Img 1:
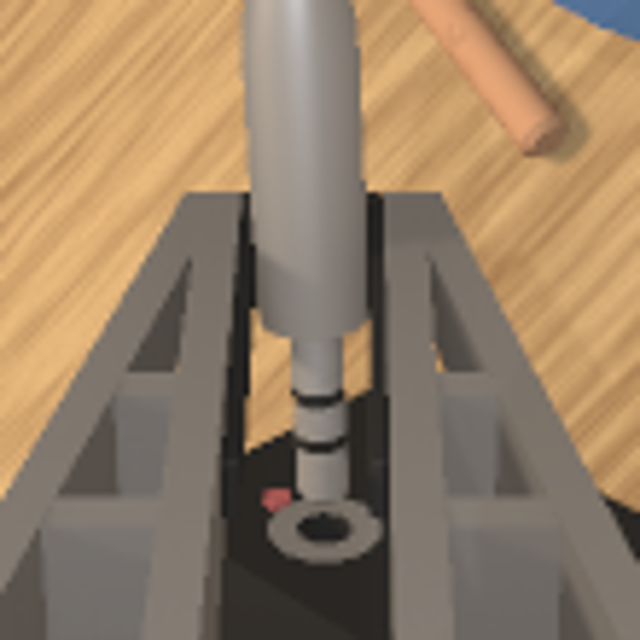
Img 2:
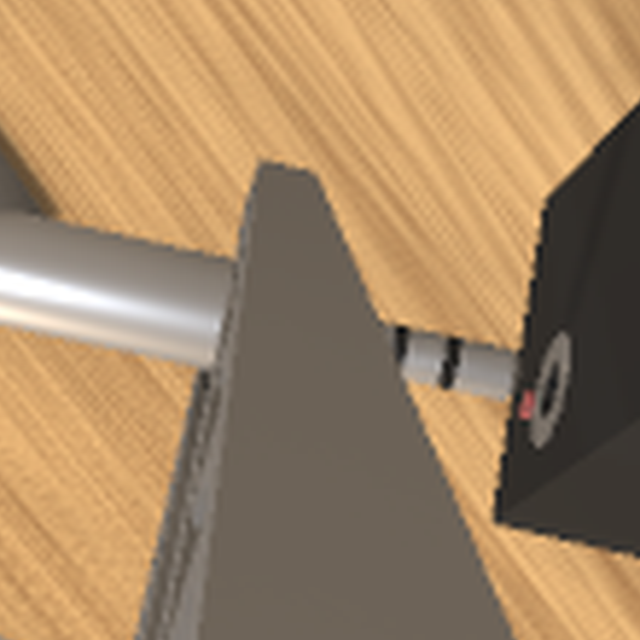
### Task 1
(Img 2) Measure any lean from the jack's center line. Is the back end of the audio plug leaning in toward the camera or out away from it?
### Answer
away
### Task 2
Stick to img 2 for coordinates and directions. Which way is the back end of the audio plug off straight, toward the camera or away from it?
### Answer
Away from the camera, by 2°.
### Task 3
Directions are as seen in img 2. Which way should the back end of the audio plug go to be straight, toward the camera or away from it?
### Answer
Toward the camera, by 2°.
